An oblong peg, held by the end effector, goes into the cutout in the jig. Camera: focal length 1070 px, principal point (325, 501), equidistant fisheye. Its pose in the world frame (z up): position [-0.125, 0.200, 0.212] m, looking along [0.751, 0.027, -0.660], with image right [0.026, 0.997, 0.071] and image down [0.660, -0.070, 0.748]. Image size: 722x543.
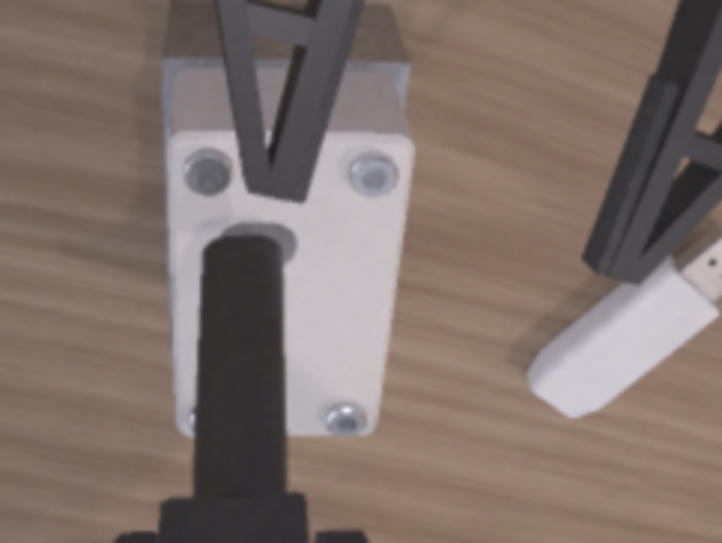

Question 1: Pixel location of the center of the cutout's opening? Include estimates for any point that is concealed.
(256, 247)
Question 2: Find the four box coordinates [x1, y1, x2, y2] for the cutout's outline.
[217, 223, 296, 270]
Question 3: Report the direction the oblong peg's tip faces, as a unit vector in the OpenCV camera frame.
[-0.04, -0.86, 0.51]
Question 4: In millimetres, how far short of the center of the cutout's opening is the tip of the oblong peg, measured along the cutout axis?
6.9 mm
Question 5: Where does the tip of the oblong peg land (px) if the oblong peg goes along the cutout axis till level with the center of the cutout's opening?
(241, 226)
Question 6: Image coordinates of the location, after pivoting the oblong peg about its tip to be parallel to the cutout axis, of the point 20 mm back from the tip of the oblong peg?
(244, 349)
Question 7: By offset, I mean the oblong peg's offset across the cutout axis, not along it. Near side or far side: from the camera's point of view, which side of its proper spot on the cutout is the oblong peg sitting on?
Near side
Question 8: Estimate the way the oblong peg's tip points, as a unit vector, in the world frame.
[-0.19, 0.04, -0.98]
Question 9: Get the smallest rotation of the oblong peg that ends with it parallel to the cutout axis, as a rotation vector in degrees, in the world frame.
[-2, -11, 0]
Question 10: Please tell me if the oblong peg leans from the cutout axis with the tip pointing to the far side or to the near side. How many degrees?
11.1° to the near side
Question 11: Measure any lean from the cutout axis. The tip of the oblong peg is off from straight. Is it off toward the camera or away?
toward
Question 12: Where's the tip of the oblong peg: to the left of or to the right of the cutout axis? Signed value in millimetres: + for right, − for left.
-2.0
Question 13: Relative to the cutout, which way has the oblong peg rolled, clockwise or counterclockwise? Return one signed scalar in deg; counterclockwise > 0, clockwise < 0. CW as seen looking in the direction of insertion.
6.3
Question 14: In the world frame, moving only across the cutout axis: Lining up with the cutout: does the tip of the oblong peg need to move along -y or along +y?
+y
